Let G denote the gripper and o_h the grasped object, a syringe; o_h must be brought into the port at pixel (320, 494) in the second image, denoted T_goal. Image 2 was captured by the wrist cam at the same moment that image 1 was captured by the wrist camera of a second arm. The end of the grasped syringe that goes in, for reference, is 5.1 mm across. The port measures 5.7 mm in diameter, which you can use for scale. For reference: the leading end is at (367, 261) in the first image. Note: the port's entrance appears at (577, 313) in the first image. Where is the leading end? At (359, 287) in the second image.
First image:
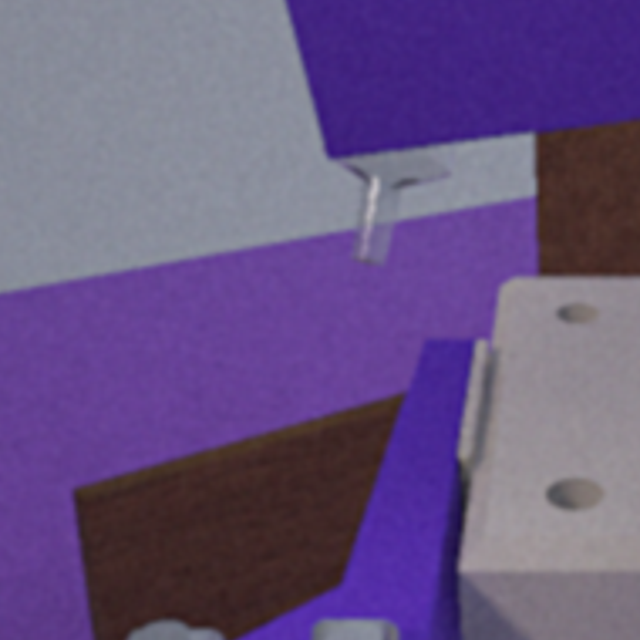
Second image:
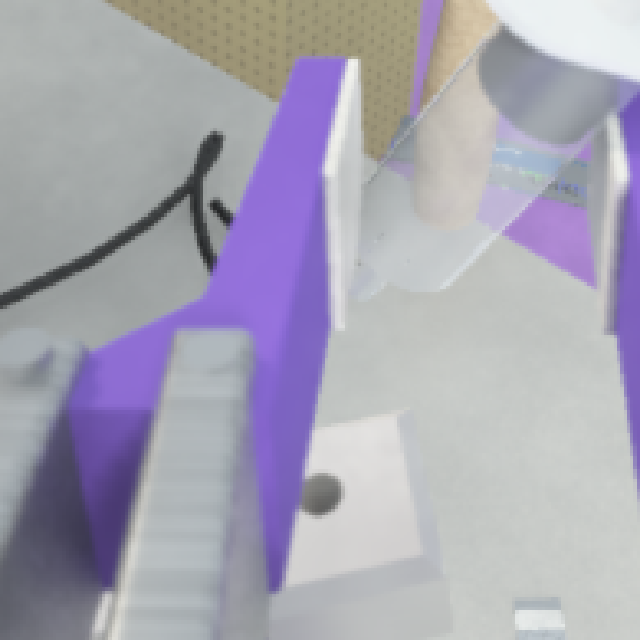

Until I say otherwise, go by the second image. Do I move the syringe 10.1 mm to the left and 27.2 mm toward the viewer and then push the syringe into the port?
No. Swing the syringe's back end 31.9° to the left and 12.5° away from the viewer, pivoting on its leading end. Then make that move, and push it straight in.
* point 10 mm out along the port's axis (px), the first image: (577, 239)
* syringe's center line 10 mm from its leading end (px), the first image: (381, 187)
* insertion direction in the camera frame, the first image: [0.00, 0.90, 0.44]
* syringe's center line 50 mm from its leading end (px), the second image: (561, 61)
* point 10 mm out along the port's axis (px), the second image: (308, 448)
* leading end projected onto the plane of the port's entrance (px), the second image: (361, 301)
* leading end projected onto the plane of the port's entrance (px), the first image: (369, 282)
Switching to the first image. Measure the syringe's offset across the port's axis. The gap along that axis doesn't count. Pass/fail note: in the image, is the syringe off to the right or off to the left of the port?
Off to the left
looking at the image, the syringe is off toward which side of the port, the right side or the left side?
the left side
